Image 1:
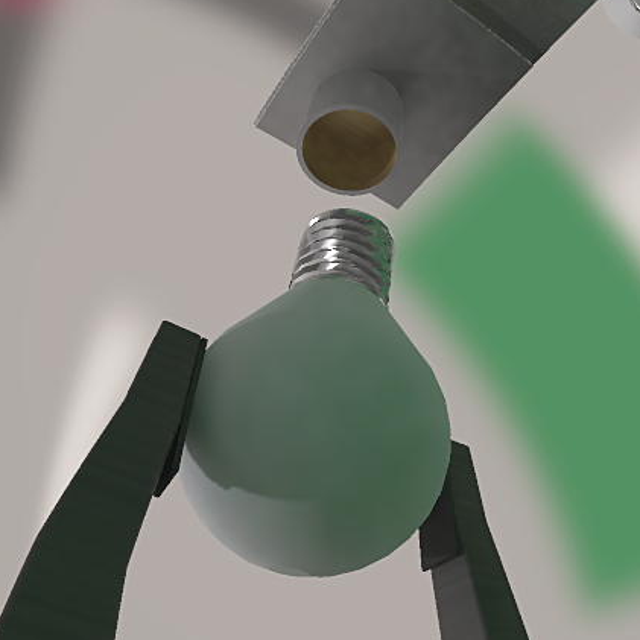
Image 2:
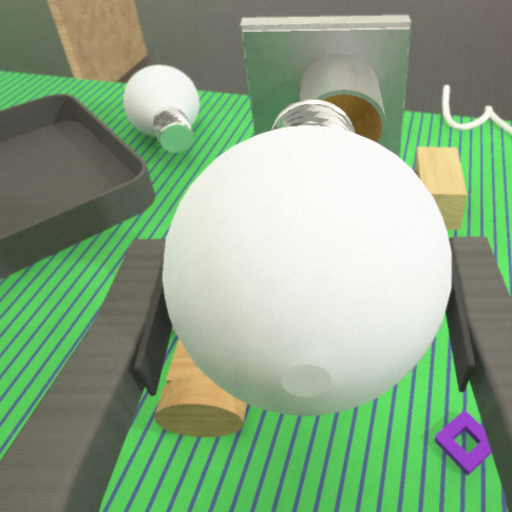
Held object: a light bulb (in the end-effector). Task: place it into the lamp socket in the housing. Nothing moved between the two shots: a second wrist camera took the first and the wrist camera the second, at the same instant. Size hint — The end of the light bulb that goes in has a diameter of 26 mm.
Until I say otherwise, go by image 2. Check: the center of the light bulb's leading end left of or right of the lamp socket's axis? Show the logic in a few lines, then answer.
Leading end at (313, 137), lamp socket at (343, 129)
Gap along the axis ≈ 22.9 mm
Pushed straight in, it lands at (313, 100)
Its miss has a component of 28.3 px left
Scale that way ≈ 2.92 px/mm
Offset = 28.3 / 2.92 = 9.7 mm
Answer: left
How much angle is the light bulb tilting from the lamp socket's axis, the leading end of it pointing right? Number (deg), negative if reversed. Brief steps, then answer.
Leading end at (313, 137)
50 mm back along its center line: (310, 237)
If it were straight, that would be at (314, 255)
The difference has a component of 2.4 px left
At about 4.43 px/mm, that's 2.4 / 4.43 = 0.5 mm
Its rear end leans asin(0.5 / 50) = 1° that way, so its leading end points right
Answer: 1
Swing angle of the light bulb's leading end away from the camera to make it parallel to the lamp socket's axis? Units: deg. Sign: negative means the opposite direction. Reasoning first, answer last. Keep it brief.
If it were straight, the light bulb would be seen about 33° from end-on
It's seen about 27° from end-on
Its rear end leans 33 - 27 = 6° towards the camera, so its leading end points away from the camera
Answer: -6
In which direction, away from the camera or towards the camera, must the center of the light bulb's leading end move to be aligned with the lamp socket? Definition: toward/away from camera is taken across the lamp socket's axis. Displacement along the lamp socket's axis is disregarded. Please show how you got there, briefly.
Image 2: leading end at (313, 137), lamp socket at (343, 129)
Image 1: leading end at (348, 241), lamp socket at (348, 152)
Let g be the gap along the axis, d the offset away from image 2's camera, and s the offset to the right in image 2
s ≈ -9.7 mm
In image 2 it looks 1.5 mm out along the axis: 0.53 g + 0.85 d + 0.04 s = 1.5
In image 1 it looks 24.1 mm out along the axis: 0.49 g - 0.8 d - 0.34 s = 24.1
Solving: g = 22.8 mm, d = -12.0 mm
Answer: away
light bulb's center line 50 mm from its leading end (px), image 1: (319, 399)
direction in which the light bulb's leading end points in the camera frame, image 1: [0.12, -0.81, 0.57]
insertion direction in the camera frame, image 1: [0.07, -0.76, 0.65]
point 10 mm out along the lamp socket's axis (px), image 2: (344, 145)
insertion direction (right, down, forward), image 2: [-0.05, -0.63, 0.77]
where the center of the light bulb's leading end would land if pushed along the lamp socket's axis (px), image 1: (355, 195)
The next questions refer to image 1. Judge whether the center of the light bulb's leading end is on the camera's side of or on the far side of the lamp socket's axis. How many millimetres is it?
far side, 14.9 mm
